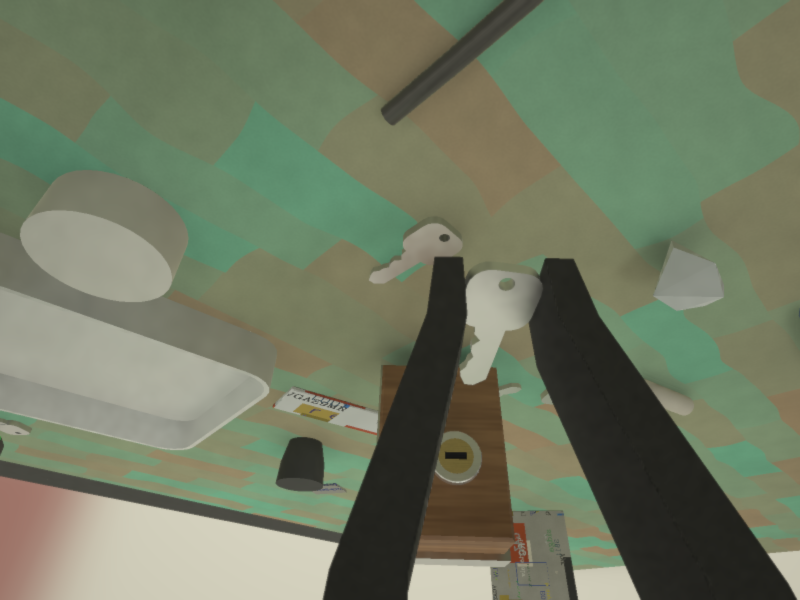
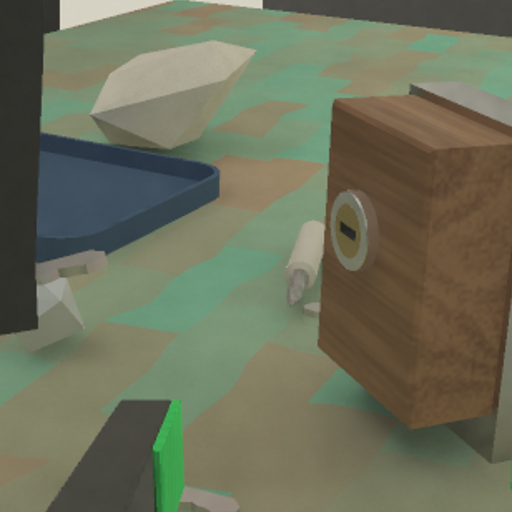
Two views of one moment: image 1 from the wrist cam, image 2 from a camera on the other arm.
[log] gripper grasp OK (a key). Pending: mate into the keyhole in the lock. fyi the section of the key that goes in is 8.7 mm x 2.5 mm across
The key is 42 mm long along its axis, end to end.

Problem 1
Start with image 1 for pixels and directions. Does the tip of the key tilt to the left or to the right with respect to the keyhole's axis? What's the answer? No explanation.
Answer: left
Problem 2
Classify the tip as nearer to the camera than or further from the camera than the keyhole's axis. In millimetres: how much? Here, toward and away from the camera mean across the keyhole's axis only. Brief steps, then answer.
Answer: Image 1: tip at (468, 381), keyhole at (455, 455)
Image 2: tip at (106, 258), keyhole at (347, 231)
Let g be the gap along the axis, d the offset away from image 1's camera, and s the offset to the right in image 1
s ≈ -1.9 mm
In image 1 it looks 21.5 mm out along the axis: 0.34 g + 0.94 d + 0.01 s = 21.5
In image 2 it looks 58.4 mm out along the axis: 0.89 g + 0.27 d + 0.36 s = 58.4
Solving: g = 66.8 mm, d = -1.3 mm
So: nearer, 1.3 mm
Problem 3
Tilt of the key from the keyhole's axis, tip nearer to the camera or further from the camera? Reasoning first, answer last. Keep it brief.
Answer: If it were straight, the key would be seen about 28° from end-on
It's seen about 43° from end-on
Its rear end leans 43 - 28 = 15° further from the camera, so its tip points nearer to the camera
So: nearer
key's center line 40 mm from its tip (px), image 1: (507, 274)
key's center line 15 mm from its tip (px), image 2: (44, 274)
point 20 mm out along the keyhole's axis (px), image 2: (279, 238)
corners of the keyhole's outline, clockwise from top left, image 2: (340, 220), (355, 231), (355, 241), (339, 231)
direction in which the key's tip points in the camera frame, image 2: [0.94, -0.26, 0.23]
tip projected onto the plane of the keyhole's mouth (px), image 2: (351, 232)
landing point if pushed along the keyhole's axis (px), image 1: (450, 456)
